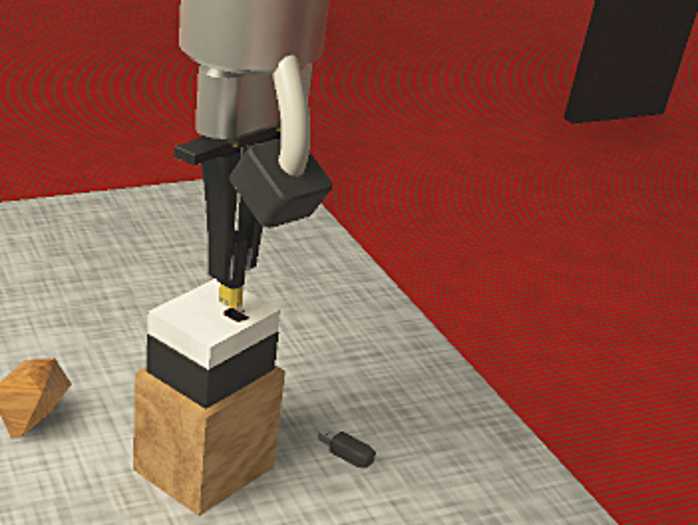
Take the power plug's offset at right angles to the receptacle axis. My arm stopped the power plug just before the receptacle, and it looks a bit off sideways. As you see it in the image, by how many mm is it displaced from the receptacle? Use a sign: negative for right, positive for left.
+4.3 mm
